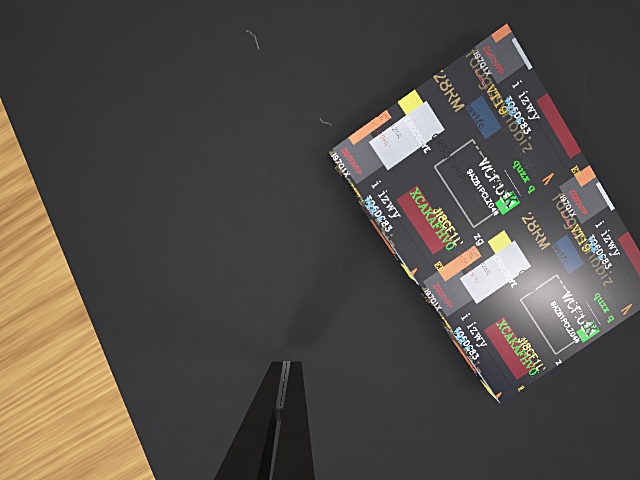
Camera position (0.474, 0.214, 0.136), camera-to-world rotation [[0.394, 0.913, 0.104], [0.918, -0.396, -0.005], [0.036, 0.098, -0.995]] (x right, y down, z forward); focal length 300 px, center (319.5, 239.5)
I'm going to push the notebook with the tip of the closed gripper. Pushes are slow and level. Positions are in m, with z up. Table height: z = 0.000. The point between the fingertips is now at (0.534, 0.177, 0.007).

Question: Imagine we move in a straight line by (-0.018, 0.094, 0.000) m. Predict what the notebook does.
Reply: It slides along with almost no turn.

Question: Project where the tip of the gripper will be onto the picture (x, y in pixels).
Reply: (465, 247)

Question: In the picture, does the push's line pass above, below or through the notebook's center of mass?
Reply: Through it

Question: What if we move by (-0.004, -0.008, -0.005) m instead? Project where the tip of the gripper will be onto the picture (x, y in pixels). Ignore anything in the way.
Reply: (269, 359)

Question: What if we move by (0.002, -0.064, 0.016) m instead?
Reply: (137, 455)
